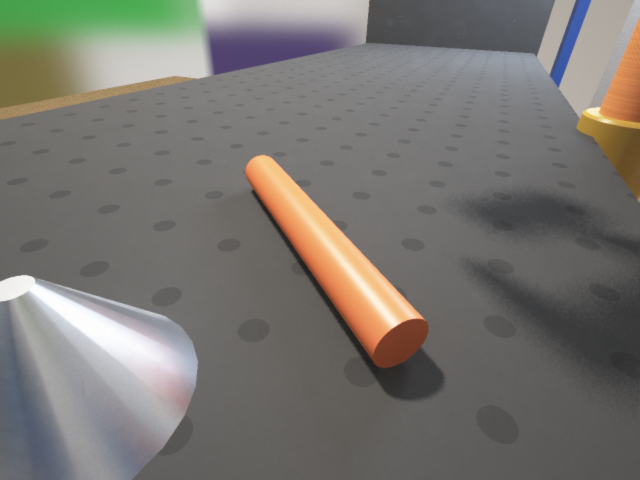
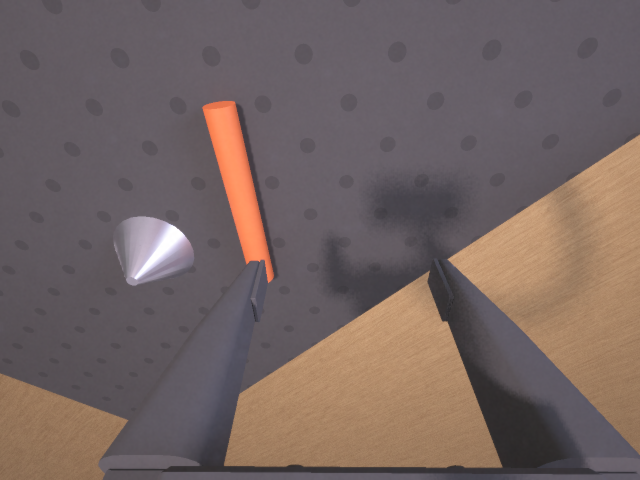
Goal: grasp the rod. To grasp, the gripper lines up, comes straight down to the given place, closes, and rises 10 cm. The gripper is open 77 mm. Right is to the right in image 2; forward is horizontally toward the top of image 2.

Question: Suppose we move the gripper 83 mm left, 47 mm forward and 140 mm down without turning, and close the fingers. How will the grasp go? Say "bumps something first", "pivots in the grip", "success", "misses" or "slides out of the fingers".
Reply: success

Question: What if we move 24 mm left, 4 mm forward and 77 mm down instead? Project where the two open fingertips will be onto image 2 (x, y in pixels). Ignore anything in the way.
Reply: (245, 189) and (362, 188)

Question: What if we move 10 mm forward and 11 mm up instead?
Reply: (260, 269) and (440, 268)

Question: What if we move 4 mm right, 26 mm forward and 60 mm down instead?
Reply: (283, 168) and (417, 166)

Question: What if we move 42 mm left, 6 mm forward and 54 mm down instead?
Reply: (209, 204) and (337, 202)
